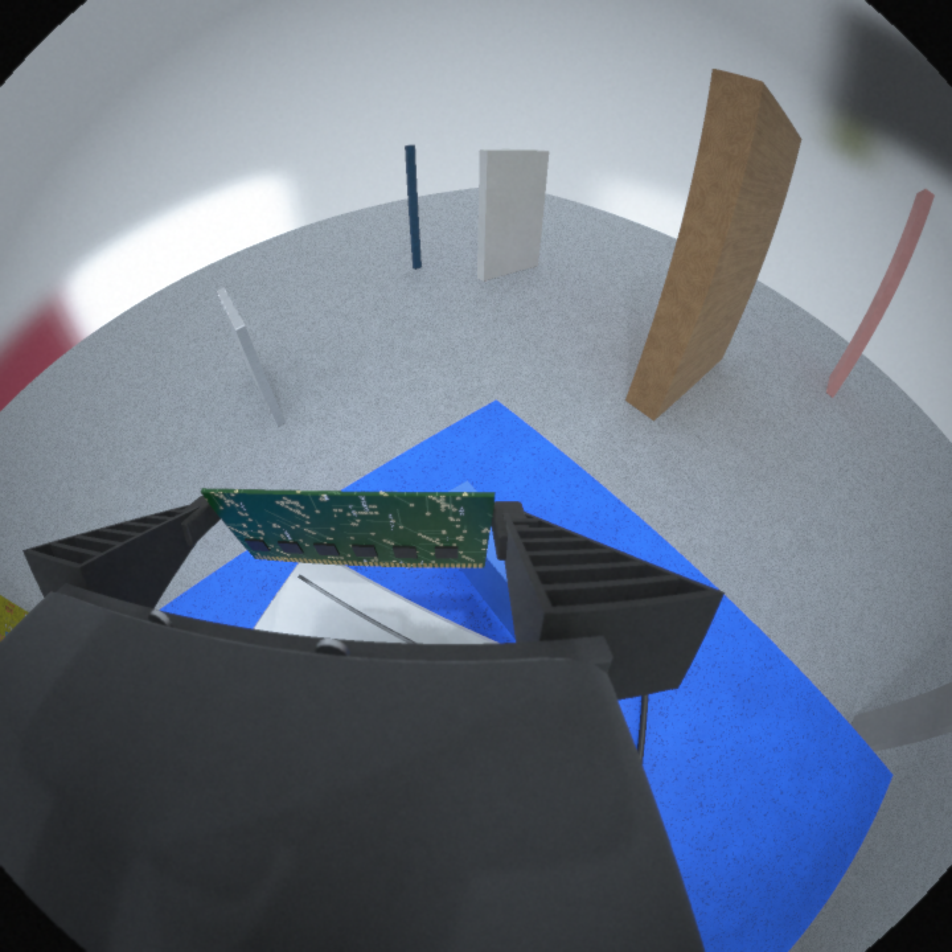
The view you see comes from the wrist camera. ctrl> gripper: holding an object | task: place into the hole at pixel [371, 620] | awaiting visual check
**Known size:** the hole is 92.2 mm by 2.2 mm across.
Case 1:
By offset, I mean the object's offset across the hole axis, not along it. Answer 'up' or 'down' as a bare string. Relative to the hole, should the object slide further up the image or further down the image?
down

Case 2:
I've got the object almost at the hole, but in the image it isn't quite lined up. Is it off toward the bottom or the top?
top

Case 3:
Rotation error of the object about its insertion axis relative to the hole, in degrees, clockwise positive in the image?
-27

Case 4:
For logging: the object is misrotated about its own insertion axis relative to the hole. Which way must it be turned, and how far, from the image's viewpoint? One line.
clockwise 27 degrees

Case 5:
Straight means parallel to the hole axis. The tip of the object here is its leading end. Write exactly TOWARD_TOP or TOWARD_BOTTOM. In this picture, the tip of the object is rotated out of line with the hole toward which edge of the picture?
TOWARD_BOTTOM

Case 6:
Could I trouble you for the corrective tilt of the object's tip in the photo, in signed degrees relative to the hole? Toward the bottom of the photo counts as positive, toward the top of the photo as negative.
-2°

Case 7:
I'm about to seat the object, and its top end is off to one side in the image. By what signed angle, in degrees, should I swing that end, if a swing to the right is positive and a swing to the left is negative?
-2°

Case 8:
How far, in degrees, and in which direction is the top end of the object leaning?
2° to the right

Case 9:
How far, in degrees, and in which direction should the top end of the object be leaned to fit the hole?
2° to the left

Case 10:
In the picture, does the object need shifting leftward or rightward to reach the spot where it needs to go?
It needs shifting leftward.

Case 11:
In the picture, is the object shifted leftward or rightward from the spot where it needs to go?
It's shifted rightward.

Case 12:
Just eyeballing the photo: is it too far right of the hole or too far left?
It's too far right.
